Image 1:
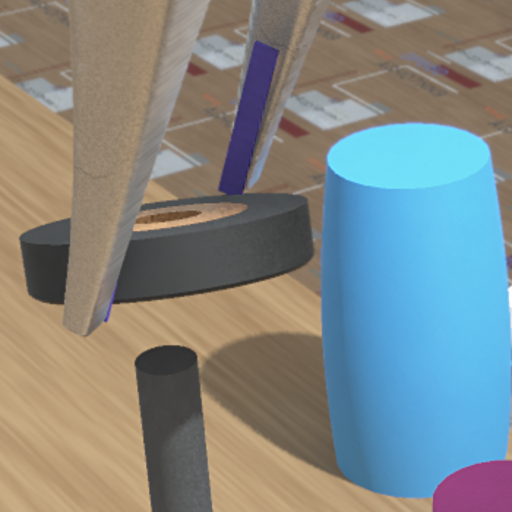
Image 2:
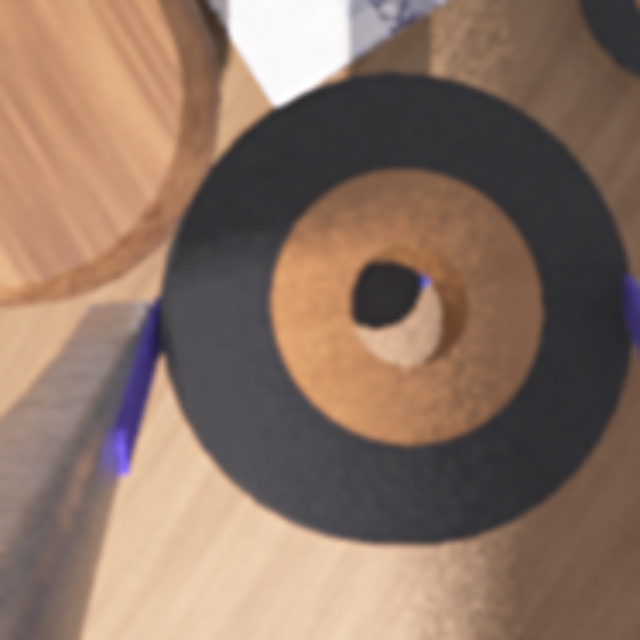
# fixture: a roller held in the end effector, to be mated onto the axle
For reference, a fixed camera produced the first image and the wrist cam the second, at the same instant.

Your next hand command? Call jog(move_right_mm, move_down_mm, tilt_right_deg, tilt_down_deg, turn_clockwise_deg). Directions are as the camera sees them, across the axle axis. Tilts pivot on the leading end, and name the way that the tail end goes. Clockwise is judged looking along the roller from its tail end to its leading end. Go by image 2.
jog(-1.1, -2.3, -14, 11, 0)

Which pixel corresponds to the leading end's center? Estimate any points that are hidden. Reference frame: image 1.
(173, 276)

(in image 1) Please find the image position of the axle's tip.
(166, 359)

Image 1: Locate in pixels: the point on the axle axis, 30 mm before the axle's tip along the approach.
(147, 189)

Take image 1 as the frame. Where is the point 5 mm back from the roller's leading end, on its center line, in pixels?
(169, 244)

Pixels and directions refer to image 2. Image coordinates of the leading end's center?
(386, 317)

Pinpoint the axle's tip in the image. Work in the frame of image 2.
(376, 284)

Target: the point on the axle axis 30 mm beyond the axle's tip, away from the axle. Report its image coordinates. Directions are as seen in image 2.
(373, 305)

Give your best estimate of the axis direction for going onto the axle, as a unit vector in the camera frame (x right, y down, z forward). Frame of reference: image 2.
[-0.01, -0.07, 1.00]

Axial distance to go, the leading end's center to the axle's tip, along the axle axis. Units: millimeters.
15 mm

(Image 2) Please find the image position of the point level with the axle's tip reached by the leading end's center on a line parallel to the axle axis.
(386, 305)

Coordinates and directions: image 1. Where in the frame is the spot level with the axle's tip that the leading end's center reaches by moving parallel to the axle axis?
(182, 359)
